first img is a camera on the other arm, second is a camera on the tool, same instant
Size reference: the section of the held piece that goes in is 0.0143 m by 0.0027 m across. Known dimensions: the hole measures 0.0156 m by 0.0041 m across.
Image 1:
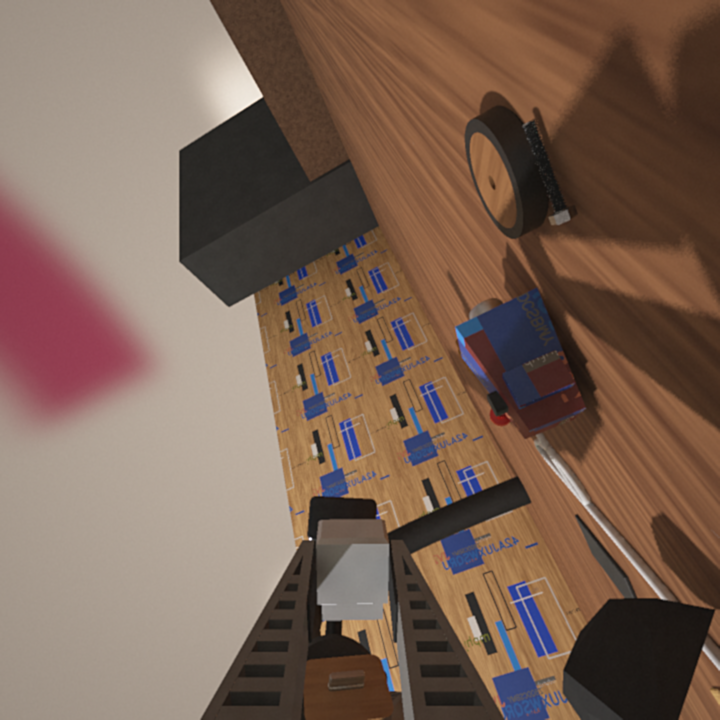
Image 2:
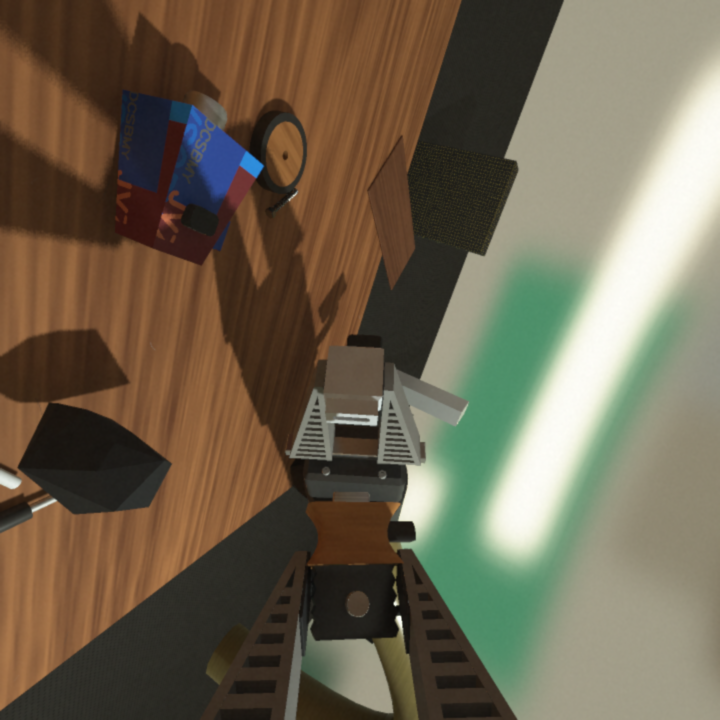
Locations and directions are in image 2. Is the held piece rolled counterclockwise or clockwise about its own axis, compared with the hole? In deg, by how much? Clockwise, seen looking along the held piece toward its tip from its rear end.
clockwise, 9°
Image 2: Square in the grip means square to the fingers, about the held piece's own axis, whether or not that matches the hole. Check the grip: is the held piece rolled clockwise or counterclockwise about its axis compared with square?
clockwise
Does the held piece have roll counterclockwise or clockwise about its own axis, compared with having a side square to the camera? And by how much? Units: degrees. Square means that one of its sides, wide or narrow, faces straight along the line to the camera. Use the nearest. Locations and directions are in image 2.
clockwise, 9°
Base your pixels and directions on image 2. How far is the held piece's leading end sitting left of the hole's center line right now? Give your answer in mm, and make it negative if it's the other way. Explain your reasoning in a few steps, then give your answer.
Tip at [351, 492], hole at [351, 419]
Gap along the axis ≈ 30.7 mm
Pushed straight in, it lands at [356, 419]
Its miss has a component of 4.7 px right
Scale that way ≈ 2.32 px/mm
Offset = 4.7 / 2.32 = 2.0 mm
So: -2.0
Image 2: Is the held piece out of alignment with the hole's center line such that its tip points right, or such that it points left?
left
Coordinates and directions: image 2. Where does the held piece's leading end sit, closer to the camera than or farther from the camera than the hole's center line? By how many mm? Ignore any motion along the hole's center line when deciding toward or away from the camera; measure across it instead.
closer, 0.1 mm
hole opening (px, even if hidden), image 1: [352, 608]
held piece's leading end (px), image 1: [347, 674]
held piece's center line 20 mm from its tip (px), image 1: [343, 715]
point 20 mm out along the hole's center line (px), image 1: [352, 651]
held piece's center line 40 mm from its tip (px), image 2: [353, 614]
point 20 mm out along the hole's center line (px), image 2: [347, 465]
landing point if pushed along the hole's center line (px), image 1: [347, 608]
